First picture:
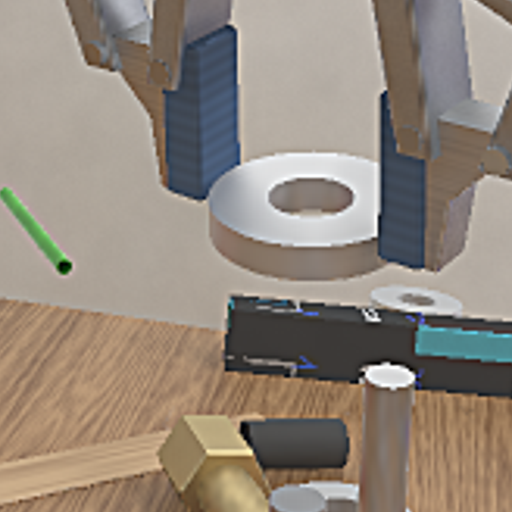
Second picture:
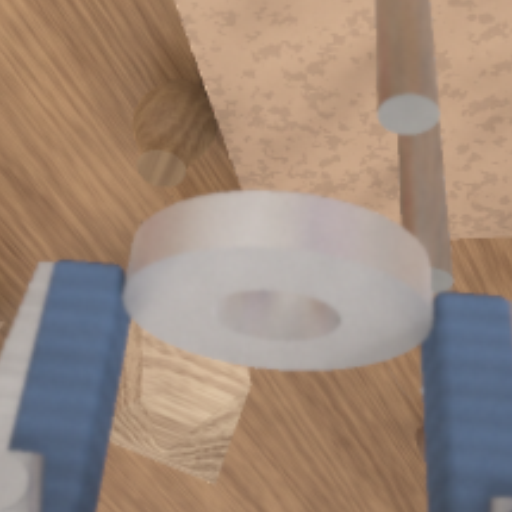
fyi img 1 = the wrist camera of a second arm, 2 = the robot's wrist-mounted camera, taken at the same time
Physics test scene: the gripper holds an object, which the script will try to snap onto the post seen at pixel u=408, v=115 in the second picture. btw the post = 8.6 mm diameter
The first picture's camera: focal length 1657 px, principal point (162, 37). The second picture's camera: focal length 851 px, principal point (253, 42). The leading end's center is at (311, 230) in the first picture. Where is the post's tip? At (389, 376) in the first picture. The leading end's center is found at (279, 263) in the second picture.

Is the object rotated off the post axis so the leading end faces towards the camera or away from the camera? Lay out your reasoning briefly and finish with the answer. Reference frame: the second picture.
If it were straight, the object would be seen about 59° from end-on
It's seen about 65° from end-on
Its tail end leans 65 - 59 = 6° away from the camera, so its leading end points towards the camera
Answer: Towards
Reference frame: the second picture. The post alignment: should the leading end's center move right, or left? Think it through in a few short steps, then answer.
Leading end at (279, 263), post at (408, 115)
Gap along the axis ≈ 23.6 mm
Pushed straight on, it lands at (290, 115)
Its miss has a component of 117.6 px left
Scale that way ≈ 7.2 px/mm
Offset = 117.6 / 7.2 = 16.3 mm
Answer: Right
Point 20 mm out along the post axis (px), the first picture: (396, 271)
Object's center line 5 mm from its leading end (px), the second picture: (276, 302)
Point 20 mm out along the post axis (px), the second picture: (415, 239)
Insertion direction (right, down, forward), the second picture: [0.09, -0.70, 0.71]
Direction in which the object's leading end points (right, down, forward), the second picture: [0.08, -0.77, 0.63]
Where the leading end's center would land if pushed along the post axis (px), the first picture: (305, 352)
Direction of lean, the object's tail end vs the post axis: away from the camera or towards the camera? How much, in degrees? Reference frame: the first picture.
5° towards
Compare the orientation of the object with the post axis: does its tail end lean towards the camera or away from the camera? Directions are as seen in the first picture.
Towards
